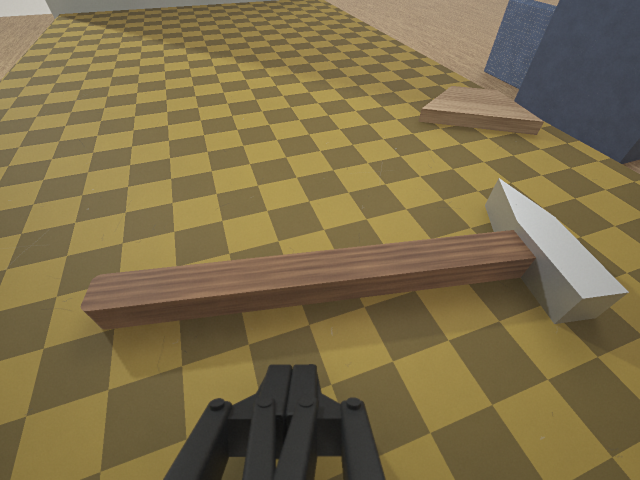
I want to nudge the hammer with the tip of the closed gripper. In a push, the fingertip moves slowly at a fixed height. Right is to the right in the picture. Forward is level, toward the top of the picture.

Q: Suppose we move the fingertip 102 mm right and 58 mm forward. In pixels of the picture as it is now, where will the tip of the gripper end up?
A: [488, 269]

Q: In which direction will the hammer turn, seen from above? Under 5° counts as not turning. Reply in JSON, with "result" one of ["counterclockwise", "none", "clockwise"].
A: {"result": "clockwise"}
